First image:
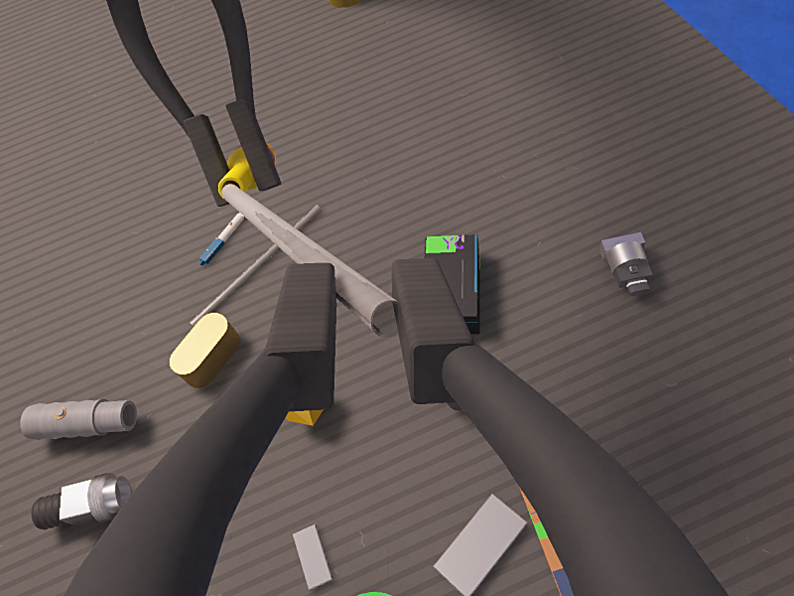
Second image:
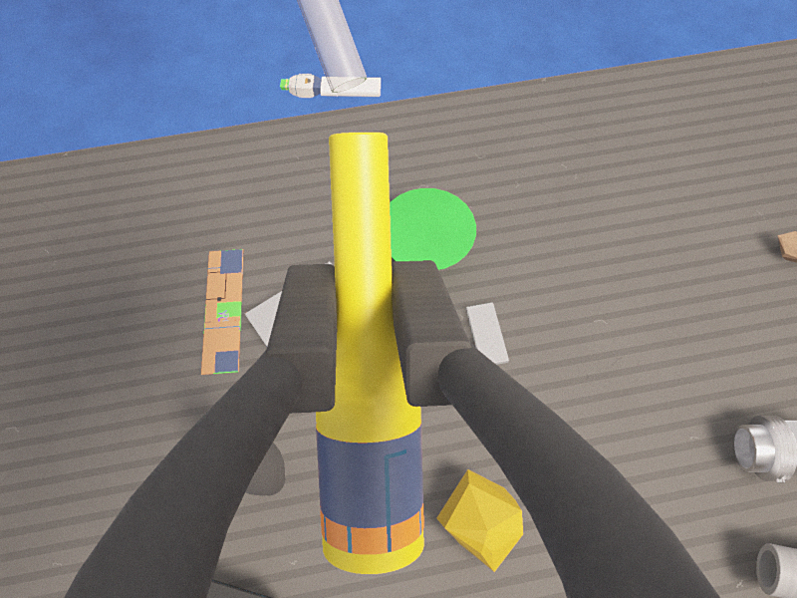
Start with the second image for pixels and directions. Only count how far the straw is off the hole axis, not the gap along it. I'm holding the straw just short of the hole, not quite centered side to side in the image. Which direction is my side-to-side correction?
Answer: Rightward.
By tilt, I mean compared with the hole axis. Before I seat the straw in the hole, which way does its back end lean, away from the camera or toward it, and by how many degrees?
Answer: Away from the camera, by 3 degrees.
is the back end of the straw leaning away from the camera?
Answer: yes
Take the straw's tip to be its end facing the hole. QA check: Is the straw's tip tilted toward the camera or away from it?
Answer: The tip is tilted 3° toward the camera.
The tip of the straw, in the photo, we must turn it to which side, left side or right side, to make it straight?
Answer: left
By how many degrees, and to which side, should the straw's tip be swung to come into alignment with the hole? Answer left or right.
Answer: 19 degrees, left
